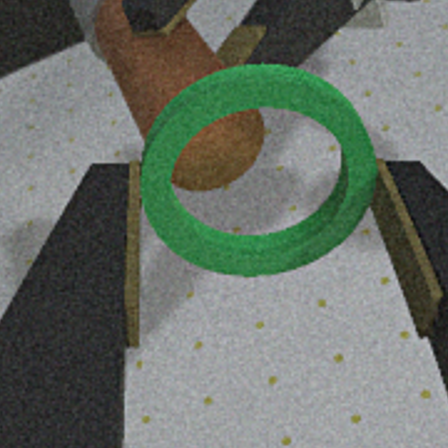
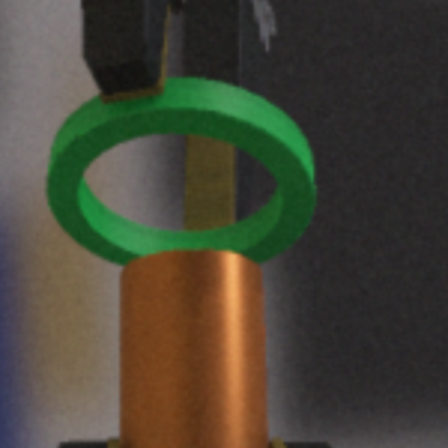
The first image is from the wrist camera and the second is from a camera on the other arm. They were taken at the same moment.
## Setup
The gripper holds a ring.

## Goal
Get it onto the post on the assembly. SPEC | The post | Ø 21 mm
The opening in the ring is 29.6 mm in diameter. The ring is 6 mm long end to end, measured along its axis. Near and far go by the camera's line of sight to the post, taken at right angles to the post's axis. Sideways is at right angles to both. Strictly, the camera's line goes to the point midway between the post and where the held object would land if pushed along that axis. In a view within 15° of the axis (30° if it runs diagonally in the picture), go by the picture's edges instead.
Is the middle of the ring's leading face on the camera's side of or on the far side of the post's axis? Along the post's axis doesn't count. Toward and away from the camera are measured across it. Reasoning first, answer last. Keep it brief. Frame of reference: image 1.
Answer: Image 1: leading end at (256, 167), post at (209, 142)
Image 2: leading end at (180, 202), post at (191, 276)
Let g be the gap along the axis, d the offset away from image 1's camera, and s the offset to the right in image 1
s ≈ 4.6 mm
In image 1 it looks 7.7 mm out along the axis: 0.58 g + 0.82 d - 0.02 s = 7.7
In image 2 it looks 10.8 mm out along the axis: 0.93 g + 0.1 d + 0.35 s = 10.8
Solving: g = 9.6 mm, d = 2.7 mm
Answer: far side

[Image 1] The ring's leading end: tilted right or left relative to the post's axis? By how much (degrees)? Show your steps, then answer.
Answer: Leading end at (256, 167)
10 mm back along its center line: (263, 201)
If it were straight, that would be at (277, 199)
The difference has a component of 13.1 px left
At about 6.26 px/mm, that's 13.1 / 6.26 = 2.1 mm
Its tail end leans asin(2.1 / 10) = 12° that way, so its leading end points right
Answer: right, 12°

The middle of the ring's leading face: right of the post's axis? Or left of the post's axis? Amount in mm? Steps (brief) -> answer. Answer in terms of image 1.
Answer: Leading end at (256, 167), post at (209, 142)
Gap along the axis ≈ 9.6 mm
Pushed straight on, it lands at (237, 139)
Its miss has a component of 25.4 px right
Scale that way ≈ 5.58 px/mm
Offset = 25.4 / 5.58 = 4.6 mm
Answer: right, 4.6 mm

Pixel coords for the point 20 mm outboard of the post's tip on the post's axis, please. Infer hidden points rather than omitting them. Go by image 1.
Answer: (247, 205)

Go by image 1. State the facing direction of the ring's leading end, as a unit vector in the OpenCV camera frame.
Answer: [-0.01, -0.57, 0.82]

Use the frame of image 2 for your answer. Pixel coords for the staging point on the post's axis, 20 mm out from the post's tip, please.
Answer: (188, 157)

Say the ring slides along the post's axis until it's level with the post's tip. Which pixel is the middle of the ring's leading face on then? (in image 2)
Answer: (181, 263)

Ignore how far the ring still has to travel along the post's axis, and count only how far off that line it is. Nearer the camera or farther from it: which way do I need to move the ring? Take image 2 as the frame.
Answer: Farther from it.

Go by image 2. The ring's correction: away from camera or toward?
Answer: Away from the camera.
